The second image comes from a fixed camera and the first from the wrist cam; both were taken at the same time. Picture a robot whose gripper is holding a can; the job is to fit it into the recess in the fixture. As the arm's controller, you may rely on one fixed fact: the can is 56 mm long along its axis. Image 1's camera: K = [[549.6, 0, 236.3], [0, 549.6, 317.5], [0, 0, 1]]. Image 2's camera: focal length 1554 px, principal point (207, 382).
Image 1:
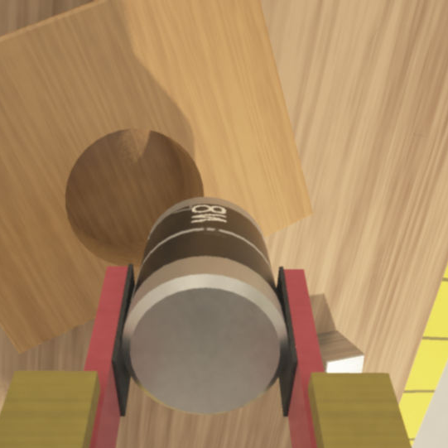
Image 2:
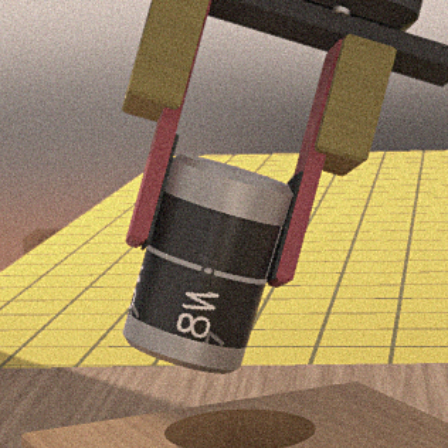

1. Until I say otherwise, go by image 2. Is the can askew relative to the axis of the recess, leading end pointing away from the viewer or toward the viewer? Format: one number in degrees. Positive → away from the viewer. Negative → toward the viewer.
-4
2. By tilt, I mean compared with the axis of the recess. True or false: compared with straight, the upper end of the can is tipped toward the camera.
False
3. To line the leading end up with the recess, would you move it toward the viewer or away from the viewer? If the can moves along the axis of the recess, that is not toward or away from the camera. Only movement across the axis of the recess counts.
Toward
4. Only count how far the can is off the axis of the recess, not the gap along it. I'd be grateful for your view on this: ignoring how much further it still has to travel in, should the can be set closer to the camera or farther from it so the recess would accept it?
closer
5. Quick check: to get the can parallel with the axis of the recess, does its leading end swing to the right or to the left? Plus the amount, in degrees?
Right, 19°
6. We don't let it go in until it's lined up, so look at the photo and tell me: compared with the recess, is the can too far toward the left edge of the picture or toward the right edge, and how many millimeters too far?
Toward the left edge, 17 mm
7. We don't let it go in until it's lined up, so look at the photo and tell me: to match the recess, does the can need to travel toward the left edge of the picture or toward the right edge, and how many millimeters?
Toward the right edge, 17 mm
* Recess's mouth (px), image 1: (137, 201)
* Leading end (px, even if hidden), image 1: (206, 252)
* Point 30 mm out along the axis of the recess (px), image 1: (161, 229)
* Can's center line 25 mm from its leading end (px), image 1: (206, 289)
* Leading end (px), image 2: (179, 355)
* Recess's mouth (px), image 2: (239, 430)
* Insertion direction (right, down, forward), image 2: [0.04, 0.97, 0.26]
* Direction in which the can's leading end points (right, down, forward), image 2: [-0.28, 0.94, 0.19]
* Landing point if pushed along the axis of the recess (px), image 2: (182, 421)
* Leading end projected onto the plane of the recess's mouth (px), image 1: (187, 233)
